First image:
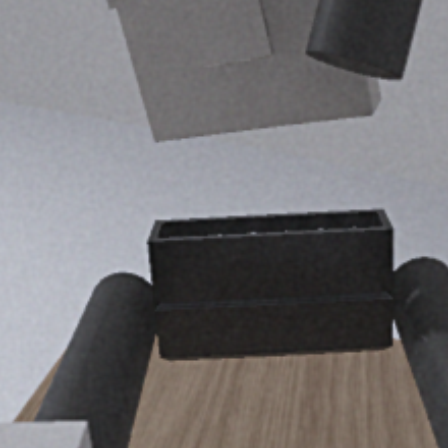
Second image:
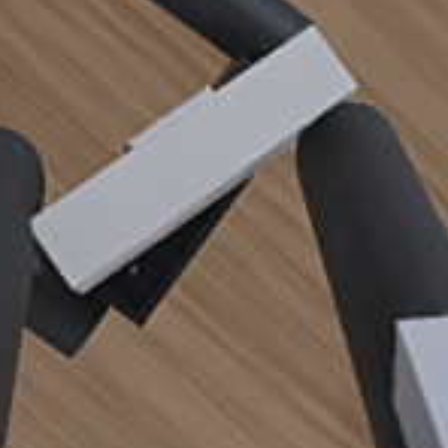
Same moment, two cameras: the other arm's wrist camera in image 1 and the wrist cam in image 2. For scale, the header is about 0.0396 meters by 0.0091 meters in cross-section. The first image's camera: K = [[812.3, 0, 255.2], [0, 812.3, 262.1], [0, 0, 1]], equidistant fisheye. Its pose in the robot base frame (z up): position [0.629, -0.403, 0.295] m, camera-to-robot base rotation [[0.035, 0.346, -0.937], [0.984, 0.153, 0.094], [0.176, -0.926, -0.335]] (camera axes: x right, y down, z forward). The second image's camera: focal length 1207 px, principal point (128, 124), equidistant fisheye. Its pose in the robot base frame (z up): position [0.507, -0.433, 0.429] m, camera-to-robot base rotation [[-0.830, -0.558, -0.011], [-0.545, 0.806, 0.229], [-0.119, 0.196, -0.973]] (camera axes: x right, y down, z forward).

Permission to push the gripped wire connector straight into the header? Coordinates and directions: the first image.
Not yet. Swing the gripped wire connector's tail end 10.0° right and 5.7° farther from the camera, pivoting on its leading end. Twist it 18.9° counterclockwise, as seen from its tail end. Shift the gripped wire connector 3 mm farther from the camera. Then slide it straight in.

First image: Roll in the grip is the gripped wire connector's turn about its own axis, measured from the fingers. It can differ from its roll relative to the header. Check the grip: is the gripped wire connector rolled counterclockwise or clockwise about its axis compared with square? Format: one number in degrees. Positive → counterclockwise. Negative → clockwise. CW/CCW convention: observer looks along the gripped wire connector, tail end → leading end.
31.9
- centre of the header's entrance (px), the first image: (269, 224)
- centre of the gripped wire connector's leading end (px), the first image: (265, 120)
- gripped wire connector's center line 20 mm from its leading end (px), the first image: (237, 5)
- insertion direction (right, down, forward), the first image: [0.05, 0.93, 0.35]
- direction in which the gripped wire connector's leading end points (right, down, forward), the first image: [0.23, 0.87, 0.43]
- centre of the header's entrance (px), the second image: (191, 192)
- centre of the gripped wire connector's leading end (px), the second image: (180, 186)
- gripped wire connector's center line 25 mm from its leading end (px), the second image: (195, 155)
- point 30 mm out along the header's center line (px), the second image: (205, 206)
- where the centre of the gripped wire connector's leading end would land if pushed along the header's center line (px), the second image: (174, 179)
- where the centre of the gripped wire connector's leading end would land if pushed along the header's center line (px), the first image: (270, 230)
